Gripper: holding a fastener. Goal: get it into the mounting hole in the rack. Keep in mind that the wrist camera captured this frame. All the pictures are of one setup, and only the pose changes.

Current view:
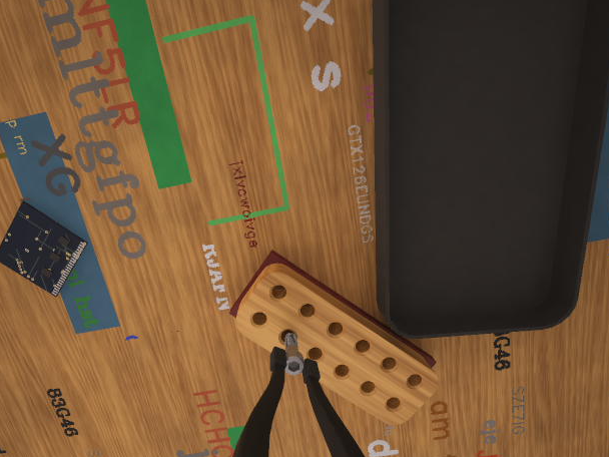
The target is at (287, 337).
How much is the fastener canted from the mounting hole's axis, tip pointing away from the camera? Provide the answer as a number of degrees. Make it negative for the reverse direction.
0.0
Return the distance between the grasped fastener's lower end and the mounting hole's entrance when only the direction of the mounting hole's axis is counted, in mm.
0.2 mm

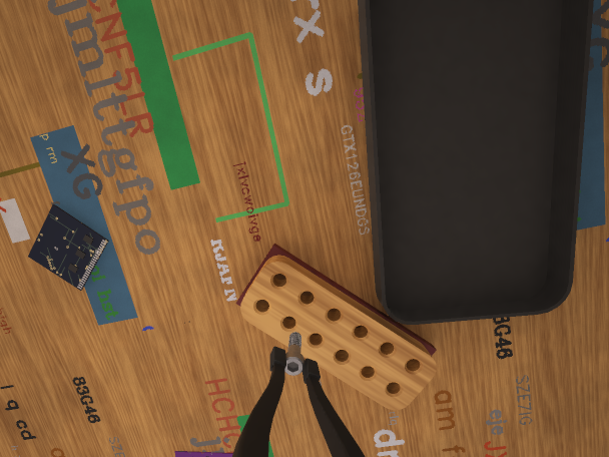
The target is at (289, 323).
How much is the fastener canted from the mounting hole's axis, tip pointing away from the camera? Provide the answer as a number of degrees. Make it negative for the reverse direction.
-4.1
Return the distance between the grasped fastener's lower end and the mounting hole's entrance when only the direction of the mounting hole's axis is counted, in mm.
17.3 mm

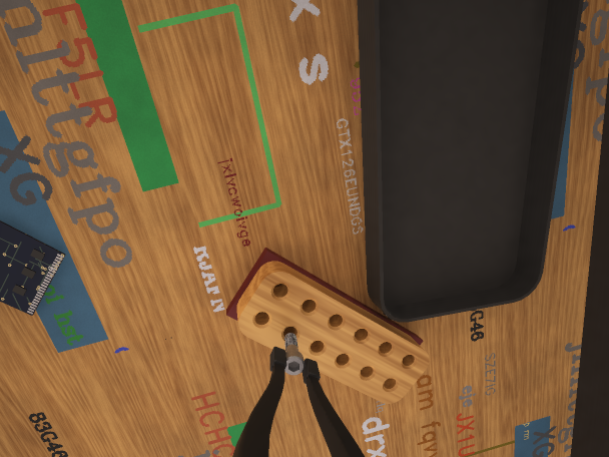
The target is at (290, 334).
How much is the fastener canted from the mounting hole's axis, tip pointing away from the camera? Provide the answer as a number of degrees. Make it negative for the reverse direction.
5.4
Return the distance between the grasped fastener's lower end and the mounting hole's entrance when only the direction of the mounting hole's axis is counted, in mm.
2.8 mm

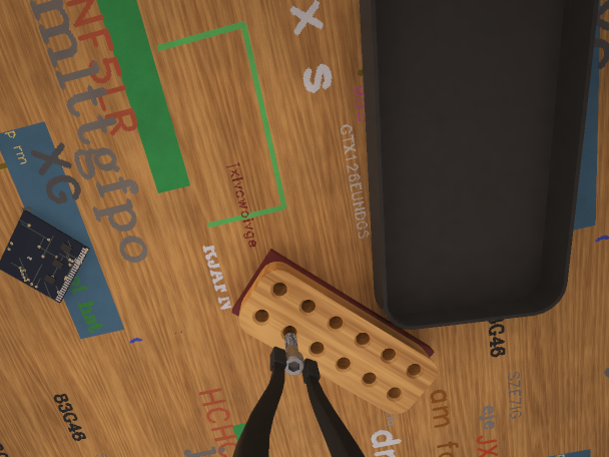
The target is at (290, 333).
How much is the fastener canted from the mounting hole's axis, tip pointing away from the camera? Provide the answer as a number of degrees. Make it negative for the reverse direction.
0.0
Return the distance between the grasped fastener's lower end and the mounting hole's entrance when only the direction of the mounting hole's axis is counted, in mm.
6.9 mm

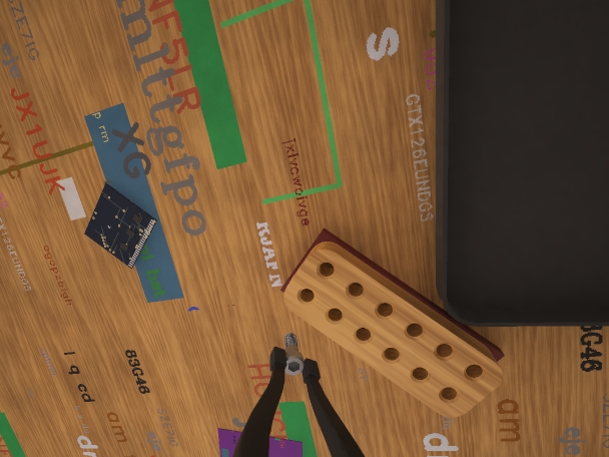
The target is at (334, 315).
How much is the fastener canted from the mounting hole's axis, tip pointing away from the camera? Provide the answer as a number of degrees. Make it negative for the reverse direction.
5.3
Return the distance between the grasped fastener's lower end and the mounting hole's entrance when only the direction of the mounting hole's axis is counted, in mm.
11.1 mm

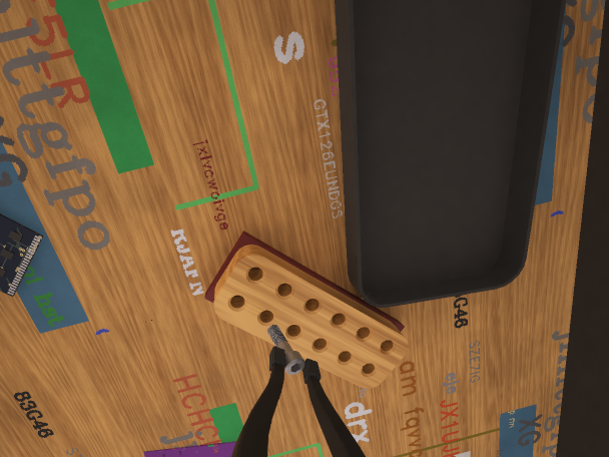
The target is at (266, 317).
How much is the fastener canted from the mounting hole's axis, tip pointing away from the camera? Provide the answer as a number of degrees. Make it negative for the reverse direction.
-14.1
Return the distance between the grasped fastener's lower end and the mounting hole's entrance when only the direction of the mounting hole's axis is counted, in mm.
10.0 mm

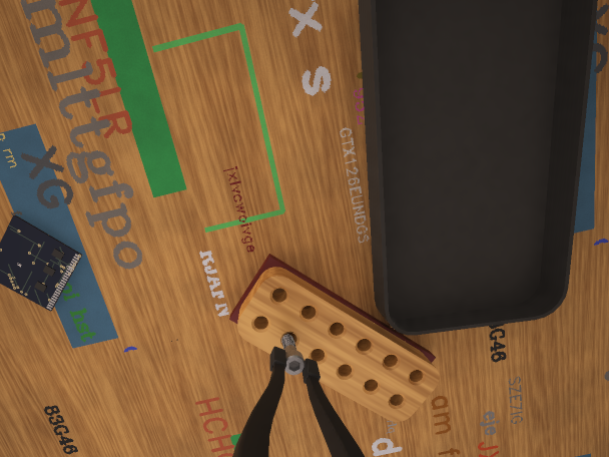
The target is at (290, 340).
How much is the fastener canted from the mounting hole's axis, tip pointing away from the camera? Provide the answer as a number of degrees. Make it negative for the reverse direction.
1.1
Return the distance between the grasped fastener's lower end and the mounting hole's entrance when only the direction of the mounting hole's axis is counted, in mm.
0.3 mm

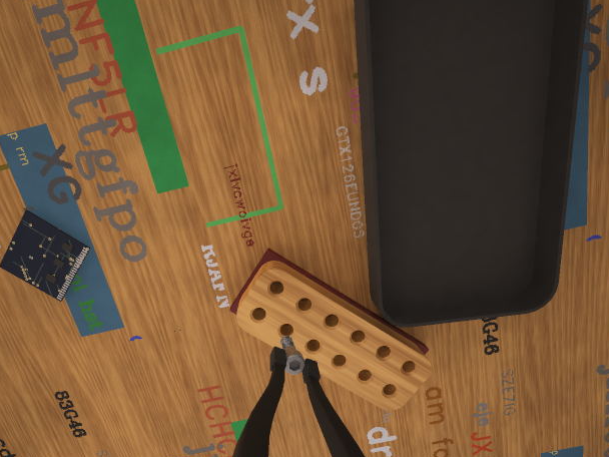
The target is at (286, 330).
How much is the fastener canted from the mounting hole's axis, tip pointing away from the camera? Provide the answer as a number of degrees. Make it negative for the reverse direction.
4.0
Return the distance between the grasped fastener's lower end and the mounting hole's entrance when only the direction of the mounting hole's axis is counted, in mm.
12.0 mm
